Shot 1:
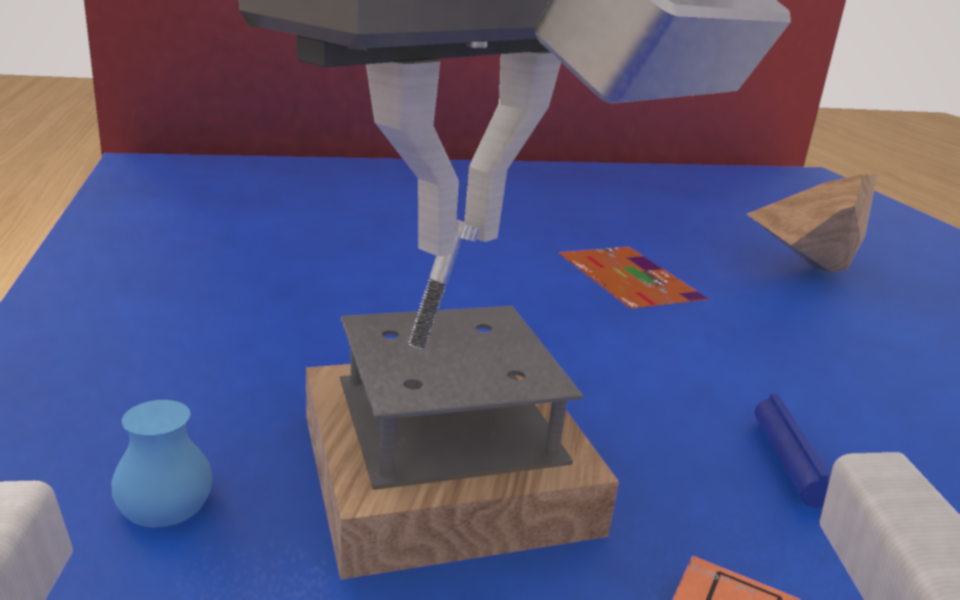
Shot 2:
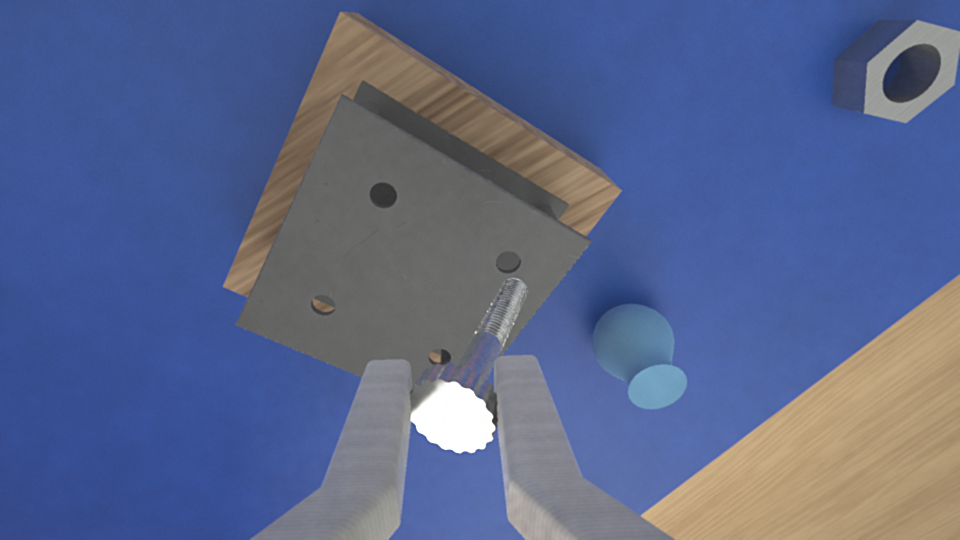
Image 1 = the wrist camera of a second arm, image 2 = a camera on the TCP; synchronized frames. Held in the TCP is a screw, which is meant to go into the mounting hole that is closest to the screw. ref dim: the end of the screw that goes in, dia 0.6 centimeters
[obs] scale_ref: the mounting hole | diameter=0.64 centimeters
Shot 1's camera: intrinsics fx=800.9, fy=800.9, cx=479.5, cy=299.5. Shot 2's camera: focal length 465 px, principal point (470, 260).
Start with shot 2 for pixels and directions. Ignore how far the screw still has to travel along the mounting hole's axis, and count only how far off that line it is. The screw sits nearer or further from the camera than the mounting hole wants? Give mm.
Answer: Nearer, 0.6 mm.
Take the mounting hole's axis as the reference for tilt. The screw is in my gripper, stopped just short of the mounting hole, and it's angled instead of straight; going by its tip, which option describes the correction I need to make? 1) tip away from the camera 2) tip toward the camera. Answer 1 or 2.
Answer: 2
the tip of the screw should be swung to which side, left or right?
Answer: left
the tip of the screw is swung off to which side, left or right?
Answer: right
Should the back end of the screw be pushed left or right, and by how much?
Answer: Right, 20.3°
